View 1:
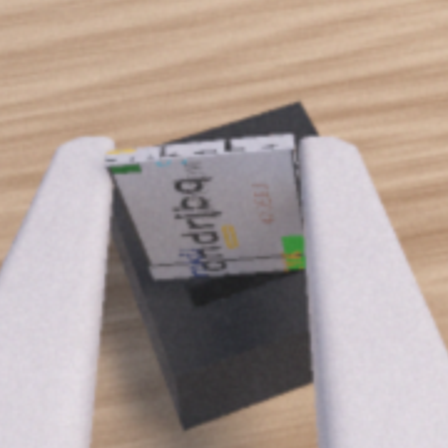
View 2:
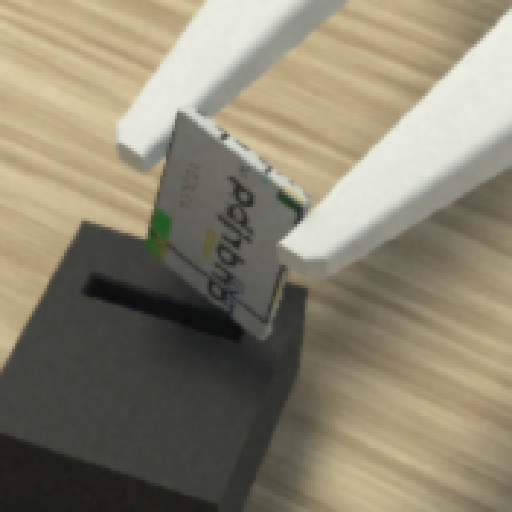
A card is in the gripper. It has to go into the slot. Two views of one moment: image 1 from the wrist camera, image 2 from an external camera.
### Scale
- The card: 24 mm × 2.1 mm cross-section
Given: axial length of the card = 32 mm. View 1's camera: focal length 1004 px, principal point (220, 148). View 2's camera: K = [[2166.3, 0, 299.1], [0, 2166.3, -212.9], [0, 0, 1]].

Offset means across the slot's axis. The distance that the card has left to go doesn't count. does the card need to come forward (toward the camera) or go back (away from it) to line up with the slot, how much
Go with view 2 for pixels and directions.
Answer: back, 1.0 mm
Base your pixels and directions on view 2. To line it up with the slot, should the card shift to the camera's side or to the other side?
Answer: the other side
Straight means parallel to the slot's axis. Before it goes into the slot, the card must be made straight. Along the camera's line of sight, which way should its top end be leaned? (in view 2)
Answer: Away from the camera
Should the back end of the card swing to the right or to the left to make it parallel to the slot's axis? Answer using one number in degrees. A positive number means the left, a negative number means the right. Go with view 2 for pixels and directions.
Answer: 7
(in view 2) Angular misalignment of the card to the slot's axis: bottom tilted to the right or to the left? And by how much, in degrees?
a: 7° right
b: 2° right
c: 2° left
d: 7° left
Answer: d
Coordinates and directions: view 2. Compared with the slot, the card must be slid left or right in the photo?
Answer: Left
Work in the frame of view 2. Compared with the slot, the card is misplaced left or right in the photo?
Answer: Right
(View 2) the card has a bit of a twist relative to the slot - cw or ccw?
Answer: cw
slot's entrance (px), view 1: (267, 269)
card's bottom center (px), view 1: (232, 268)
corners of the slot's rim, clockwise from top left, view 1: (187, 286), (337, 235), (346, 253), (195, 306)
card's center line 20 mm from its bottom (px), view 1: (212, 198)
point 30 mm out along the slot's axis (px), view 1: (268, 154)
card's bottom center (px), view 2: (206, 290)
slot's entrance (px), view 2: (165, 307)
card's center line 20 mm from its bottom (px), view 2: (229, 205)
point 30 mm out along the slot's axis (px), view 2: (173, 173)
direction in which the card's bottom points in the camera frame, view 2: [-0.20, 0.77, 0.61]
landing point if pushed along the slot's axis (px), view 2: (204, 315)
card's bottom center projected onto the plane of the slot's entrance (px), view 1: (233, 286)
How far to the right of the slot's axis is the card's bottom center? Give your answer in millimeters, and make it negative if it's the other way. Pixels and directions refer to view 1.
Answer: -5.4
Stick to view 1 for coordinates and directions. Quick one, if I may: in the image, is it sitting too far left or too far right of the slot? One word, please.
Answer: left
